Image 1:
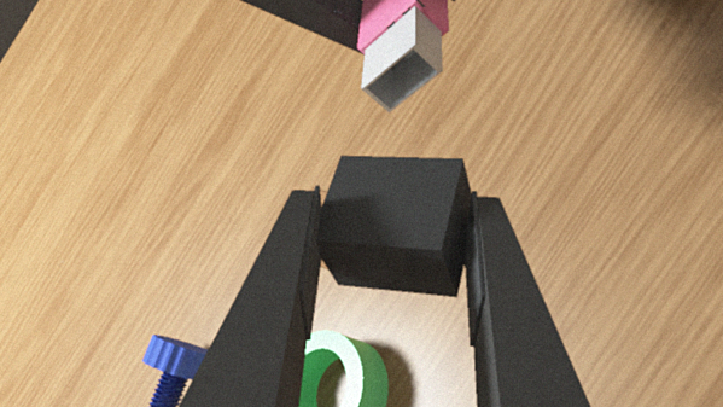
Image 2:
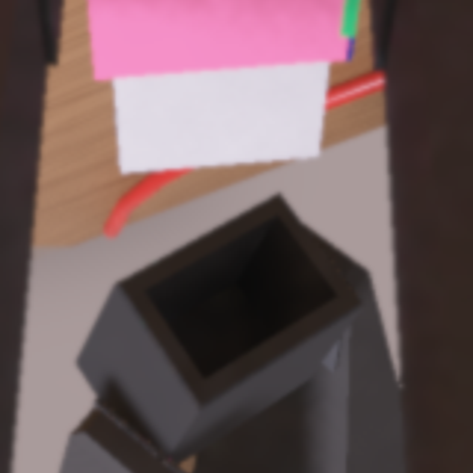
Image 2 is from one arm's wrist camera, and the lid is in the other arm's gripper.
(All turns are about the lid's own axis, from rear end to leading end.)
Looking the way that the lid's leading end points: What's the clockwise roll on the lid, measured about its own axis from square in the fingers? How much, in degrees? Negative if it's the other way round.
-16

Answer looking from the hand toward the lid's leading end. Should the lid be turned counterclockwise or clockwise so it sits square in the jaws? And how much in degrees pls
clockwise, 16 deg

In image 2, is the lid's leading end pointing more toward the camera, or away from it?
toward
